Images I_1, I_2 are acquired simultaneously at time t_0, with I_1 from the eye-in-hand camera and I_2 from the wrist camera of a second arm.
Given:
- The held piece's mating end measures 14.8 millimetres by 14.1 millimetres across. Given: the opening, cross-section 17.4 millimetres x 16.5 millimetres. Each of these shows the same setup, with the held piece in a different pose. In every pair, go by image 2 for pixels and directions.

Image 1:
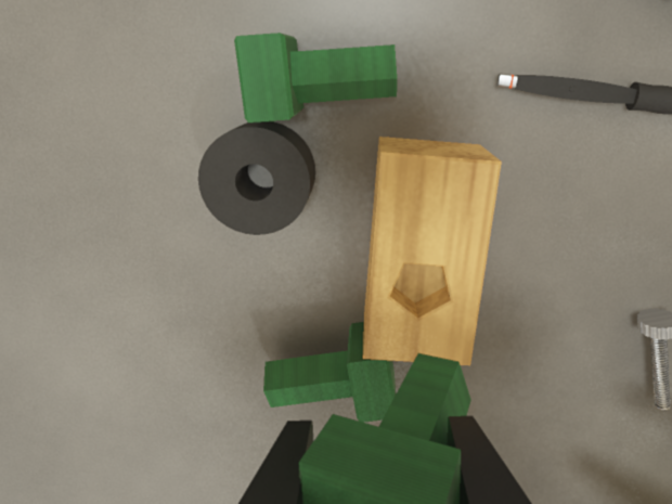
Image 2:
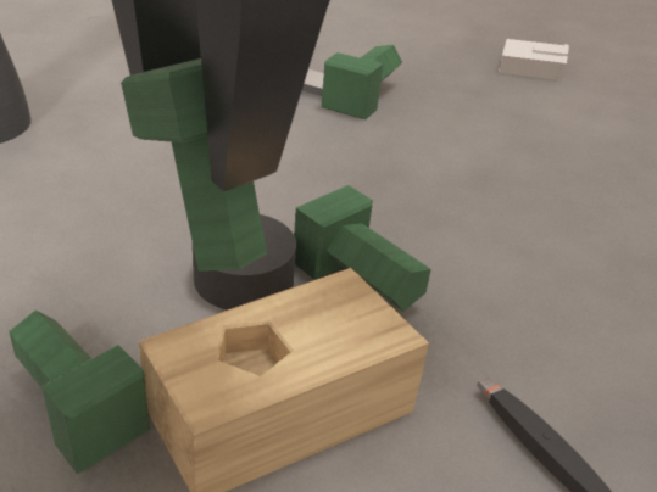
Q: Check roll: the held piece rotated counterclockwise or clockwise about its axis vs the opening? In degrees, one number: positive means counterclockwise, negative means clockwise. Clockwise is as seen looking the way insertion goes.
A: 6
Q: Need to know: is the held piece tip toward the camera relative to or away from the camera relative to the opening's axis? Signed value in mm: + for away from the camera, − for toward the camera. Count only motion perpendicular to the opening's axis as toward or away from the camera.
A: -4.2

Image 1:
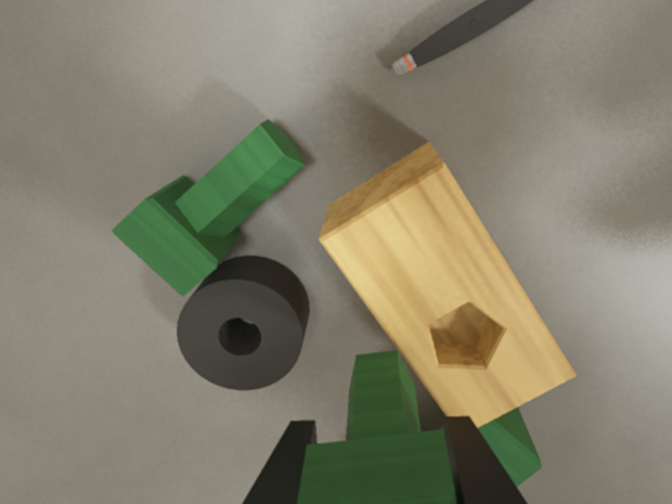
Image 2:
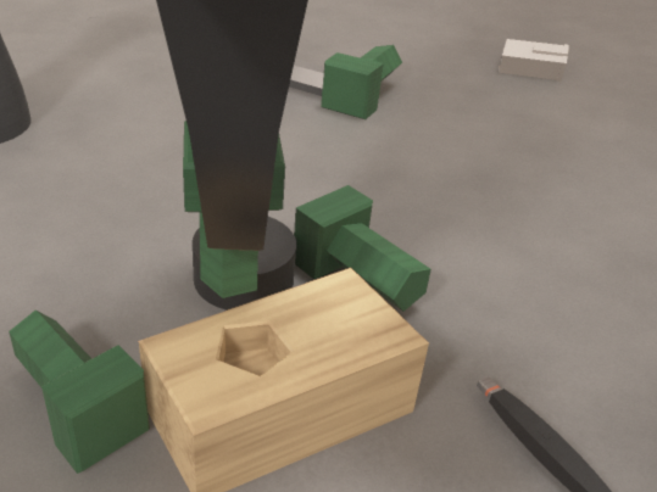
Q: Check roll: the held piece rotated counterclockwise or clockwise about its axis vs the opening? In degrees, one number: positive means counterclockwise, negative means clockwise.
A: -25
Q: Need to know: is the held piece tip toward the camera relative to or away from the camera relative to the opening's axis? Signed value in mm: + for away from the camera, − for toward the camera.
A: 19.9

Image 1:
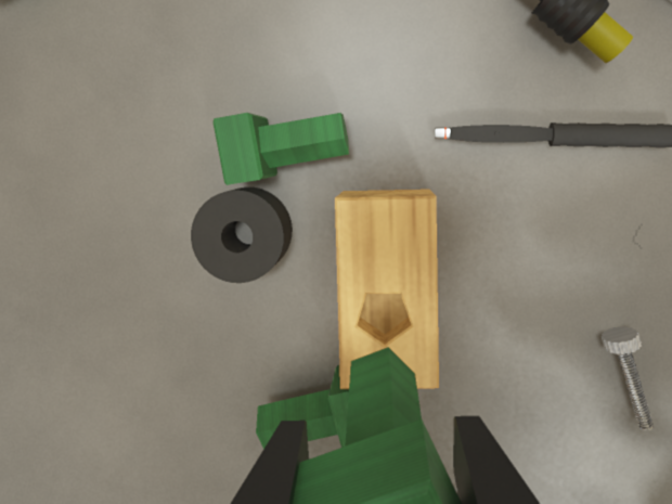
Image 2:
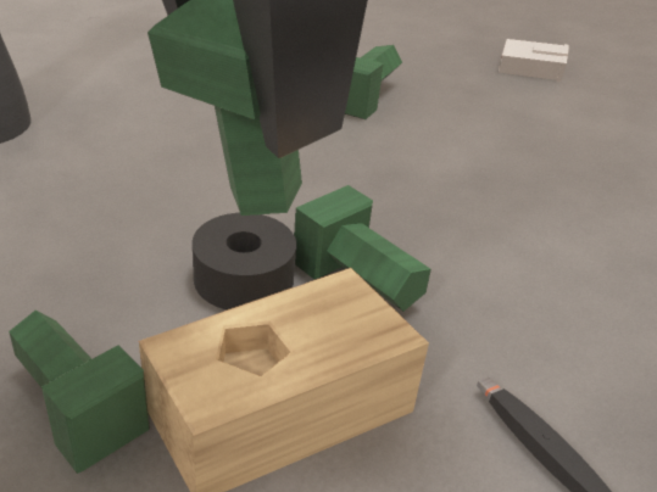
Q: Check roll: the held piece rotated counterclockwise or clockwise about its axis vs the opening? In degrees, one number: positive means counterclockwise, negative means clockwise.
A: 22
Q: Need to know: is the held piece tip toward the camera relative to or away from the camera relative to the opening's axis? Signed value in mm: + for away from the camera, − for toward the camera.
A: 1.1

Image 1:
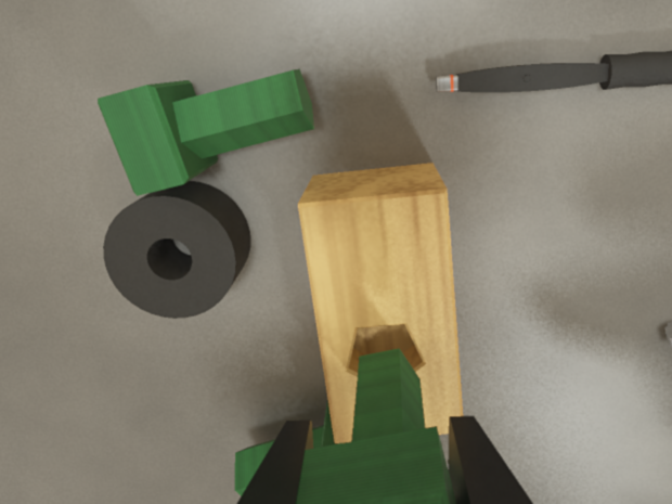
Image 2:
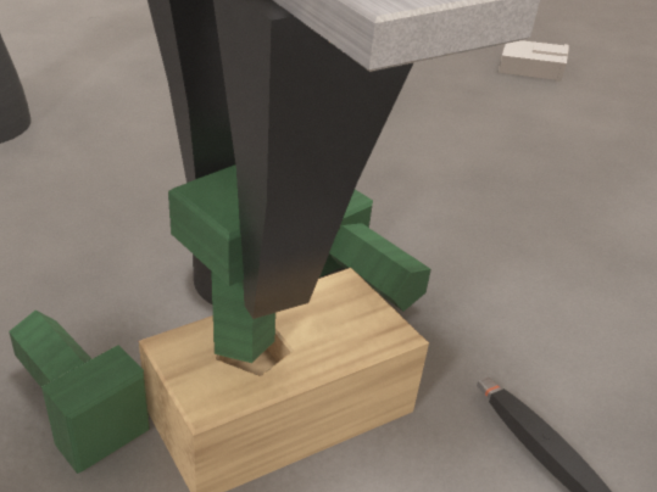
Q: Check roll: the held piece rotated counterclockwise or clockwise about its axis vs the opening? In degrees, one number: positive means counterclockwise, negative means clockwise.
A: 8
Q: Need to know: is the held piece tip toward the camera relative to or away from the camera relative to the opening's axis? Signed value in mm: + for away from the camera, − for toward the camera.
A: -1.4

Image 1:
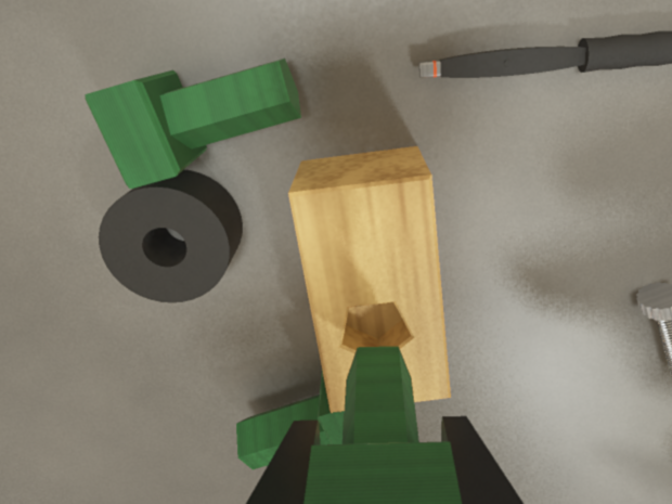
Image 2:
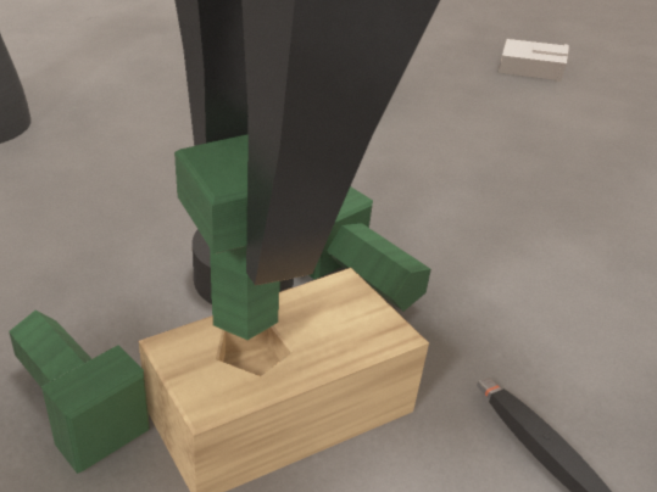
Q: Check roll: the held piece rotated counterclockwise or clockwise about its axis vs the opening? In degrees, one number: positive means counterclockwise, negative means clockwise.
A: -6
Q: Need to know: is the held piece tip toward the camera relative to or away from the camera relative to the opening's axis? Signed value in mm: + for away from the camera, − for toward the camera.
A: -1.2

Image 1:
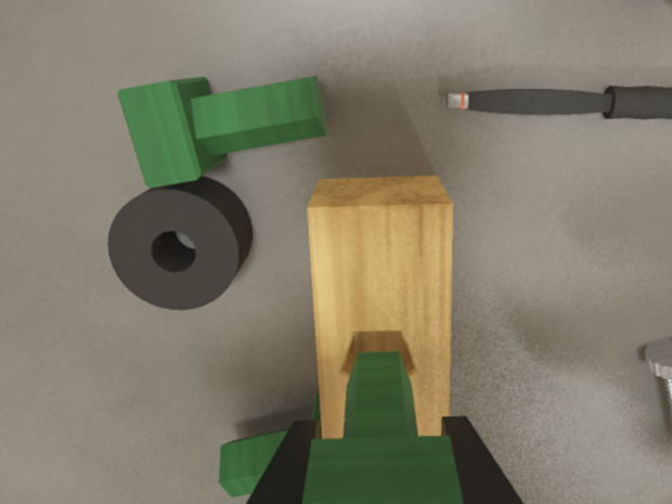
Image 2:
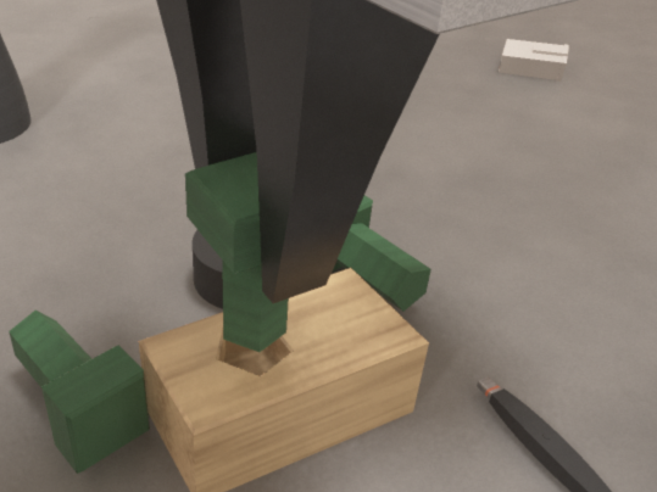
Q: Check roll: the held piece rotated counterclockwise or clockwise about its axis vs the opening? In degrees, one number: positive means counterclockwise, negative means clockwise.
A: 0
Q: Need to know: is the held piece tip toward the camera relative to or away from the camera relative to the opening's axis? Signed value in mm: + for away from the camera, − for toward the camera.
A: 0.0
